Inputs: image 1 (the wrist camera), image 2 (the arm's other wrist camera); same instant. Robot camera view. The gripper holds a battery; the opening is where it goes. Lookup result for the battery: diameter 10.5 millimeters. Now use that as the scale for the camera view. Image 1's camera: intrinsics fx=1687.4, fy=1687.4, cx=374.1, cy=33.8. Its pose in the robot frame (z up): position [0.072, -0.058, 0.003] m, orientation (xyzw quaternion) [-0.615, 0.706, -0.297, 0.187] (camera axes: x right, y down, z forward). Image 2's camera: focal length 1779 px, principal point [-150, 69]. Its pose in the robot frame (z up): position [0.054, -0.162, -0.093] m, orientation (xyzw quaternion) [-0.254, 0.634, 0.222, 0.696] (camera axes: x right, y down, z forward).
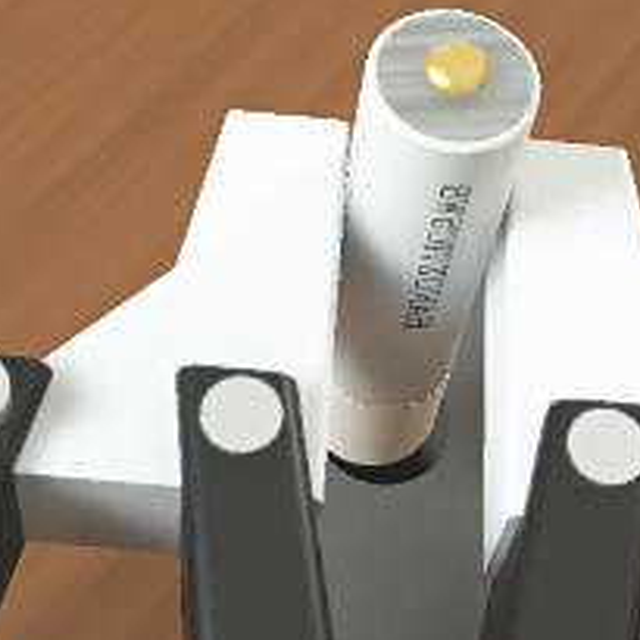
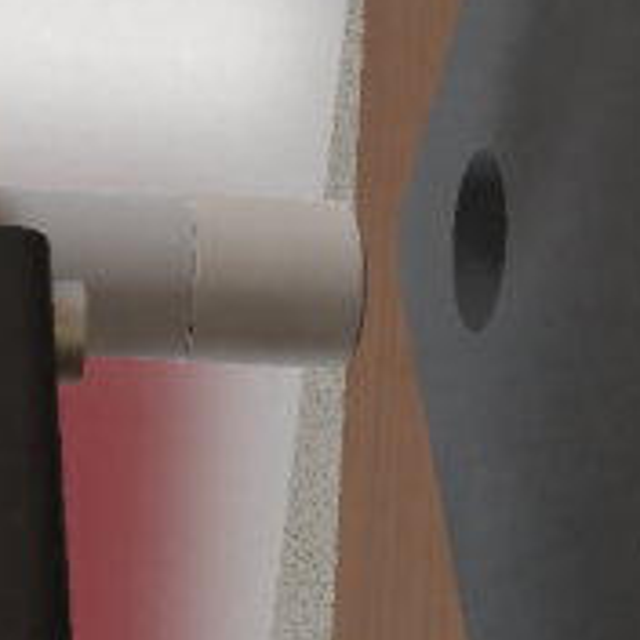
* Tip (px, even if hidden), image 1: [369, 404]
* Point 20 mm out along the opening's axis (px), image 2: [155, 216]
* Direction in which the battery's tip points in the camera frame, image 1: [-0.12, 0.61, 0.78]
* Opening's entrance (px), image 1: [382, 421]
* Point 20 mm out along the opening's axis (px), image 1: [410, 294]
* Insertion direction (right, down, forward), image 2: [1.00, 0.07, -0.07]
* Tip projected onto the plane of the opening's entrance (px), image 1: [359, 451]
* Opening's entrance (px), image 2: [478, 240]
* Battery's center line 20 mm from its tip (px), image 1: [402, 278]
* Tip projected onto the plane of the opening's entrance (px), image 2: [476, 295]

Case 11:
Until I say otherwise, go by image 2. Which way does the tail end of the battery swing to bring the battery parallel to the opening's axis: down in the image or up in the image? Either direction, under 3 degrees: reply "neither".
neither

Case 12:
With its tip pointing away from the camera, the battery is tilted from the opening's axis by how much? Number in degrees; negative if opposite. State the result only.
2.2
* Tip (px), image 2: [346, 285]
